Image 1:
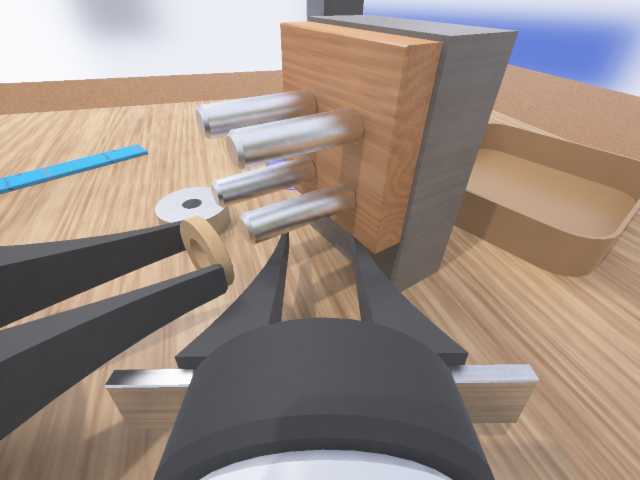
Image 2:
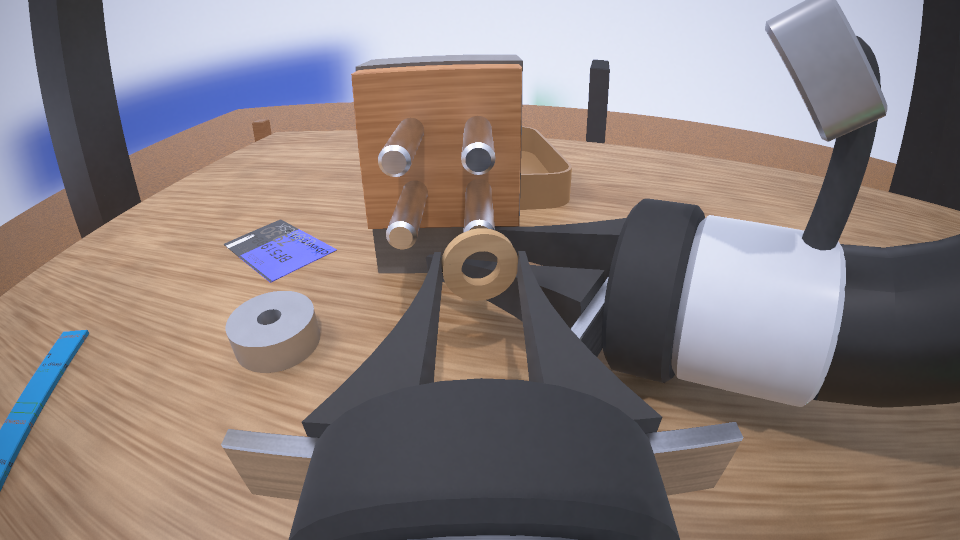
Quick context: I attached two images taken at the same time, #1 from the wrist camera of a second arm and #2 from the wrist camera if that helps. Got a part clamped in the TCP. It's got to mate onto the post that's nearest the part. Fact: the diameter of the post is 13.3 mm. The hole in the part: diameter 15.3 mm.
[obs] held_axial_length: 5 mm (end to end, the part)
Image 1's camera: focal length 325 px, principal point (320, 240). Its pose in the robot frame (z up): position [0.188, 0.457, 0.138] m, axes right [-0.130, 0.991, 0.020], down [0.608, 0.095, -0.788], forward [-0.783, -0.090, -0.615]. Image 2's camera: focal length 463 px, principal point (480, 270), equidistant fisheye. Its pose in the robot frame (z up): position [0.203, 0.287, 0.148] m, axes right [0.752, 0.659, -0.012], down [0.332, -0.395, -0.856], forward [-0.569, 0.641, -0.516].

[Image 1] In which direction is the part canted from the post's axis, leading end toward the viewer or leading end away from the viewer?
away
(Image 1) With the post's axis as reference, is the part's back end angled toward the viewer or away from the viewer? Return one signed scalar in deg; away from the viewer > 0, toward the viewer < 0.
-8
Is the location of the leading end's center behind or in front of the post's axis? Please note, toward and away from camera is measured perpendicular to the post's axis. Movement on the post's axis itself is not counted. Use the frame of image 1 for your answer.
behind
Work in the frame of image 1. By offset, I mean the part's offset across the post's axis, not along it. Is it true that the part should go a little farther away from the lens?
No
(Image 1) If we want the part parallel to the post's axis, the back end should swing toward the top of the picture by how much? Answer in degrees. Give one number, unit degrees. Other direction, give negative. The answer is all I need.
6
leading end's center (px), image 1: (212, 250)
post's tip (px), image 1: (244, 230)
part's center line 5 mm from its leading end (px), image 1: (201, 256)
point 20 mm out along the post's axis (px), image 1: (193, 247)
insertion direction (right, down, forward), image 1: [0.83, -0.33, 0.45]
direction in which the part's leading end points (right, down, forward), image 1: [0.71, -0.42, 0.56]
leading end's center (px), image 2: (478, 262)
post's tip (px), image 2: (479, 235)
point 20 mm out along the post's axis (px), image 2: (479, 259)
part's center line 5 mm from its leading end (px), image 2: (481, 268)
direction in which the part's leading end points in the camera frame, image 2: [-0.19, -0.50, 0.84]
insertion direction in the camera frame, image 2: [-0.01, -0.52, 0.86]
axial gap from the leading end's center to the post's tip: 13.5 mm
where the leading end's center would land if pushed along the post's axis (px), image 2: (478, 246)
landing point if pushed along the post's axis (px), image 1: (245, 239)
